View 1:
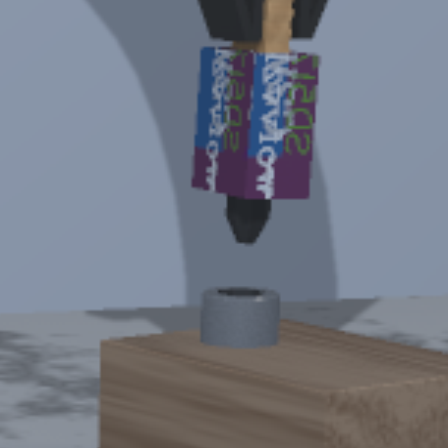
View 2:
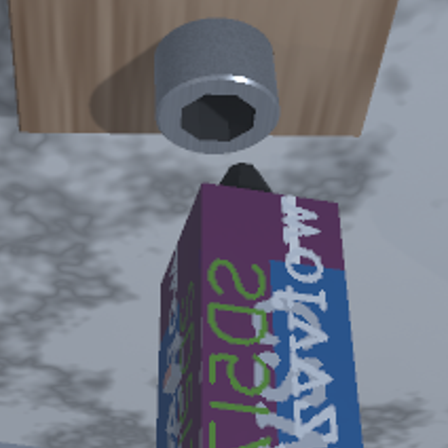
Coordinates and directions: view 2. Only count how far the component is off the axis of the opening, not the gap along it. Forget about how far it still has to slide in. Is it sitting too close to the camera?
Yes
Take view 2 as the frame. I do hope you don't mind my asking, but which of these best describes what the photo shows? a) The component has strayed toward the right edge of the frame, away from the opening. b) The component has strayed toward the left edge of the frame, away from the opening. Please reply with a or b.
a
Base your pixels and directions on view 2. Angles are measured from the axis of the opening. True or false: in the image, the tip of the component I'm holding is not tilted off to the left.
True
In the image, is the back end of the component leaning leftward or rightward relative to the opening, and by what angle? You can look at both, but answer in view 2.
Leftward, 3°
